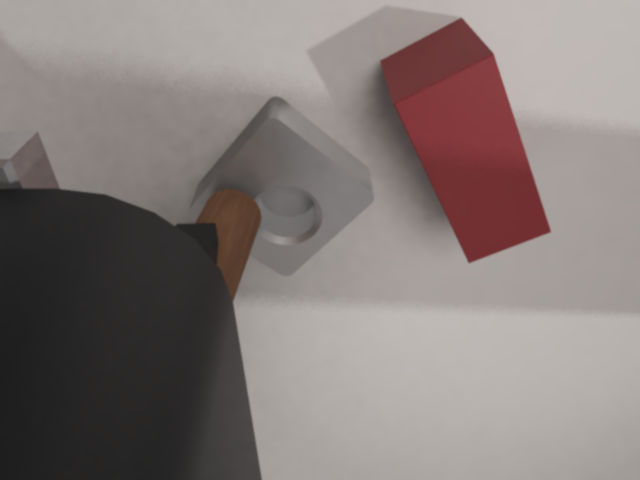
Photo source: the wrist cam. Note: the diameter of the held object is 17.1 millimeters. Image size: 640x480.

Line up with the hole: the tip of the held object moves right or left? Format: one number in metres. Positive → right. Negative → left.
0.0159
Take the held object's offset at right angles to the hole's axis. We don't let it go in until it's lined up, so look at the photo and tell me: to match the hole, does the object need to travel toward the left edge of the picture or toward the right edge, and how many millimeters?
Toward the right edge, 15.9 mm
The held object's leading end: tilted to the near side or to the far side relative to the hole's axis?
far side
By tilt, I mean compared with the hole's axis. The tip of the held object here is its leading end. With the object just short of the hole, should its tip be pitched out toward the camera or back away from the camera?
Out toward the camera
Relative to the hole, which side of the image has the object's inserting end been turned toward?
Right
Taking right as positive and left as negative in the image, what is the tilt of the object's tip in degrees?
6°
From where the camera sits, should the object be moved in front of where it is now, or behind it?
behind
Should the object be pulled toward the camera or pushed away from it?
pushed
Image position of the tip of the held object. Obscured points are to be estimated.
(234, 211)
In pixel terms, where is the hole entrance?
(286, 216)
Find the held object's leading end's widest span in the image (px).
45
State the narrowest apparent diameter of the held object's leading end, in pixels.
37
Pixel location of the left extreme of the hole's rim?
(255, 211)
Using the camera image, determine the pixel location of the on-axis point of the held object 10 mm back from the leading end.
(226, 229)
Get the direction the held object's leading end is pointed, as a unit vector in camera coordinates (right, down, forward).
[0.09, -0.56, 0.82]
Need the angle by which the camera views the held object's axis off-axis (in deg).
34
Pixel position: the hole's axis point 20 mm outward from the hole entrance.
(282, 256)
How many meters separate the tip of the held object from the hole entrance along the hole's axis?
0.0046 m
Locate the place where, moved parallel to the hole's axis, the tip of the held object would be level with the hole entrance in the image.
(236, 202)
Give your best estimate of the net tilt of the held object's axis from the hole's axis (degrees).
6
